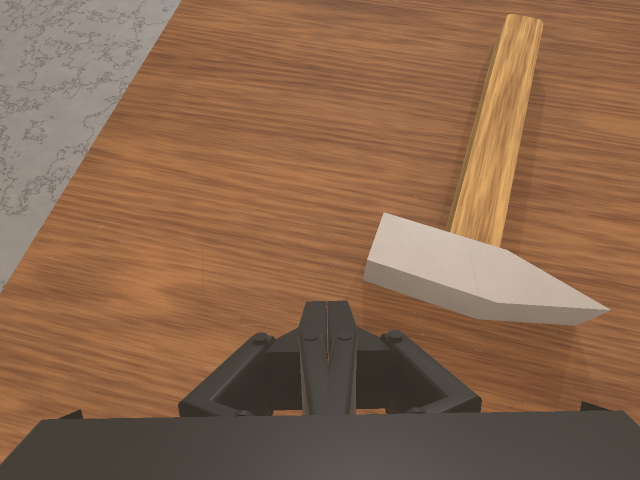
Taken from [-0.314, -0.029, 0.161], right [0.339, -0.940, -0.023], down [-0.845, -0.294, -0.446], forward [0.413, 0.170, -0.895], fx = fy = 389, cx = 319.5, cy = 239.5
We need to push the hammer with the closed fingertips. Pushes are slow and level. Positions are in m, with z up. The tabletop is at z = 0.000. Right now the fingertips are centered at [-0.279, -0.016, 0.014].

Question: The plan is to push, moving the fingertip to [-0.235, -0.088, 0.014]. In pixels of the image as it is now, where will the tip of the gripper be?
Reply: [536, 280]

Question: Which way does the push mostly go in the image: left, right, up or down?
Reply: right

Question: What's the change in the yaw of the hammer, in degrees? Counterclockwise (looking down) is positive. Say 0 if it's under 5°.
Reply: 20

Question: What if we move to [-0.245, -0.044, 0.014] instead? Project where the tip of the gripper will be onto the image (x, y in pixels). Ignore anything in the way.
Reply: [421, 270]
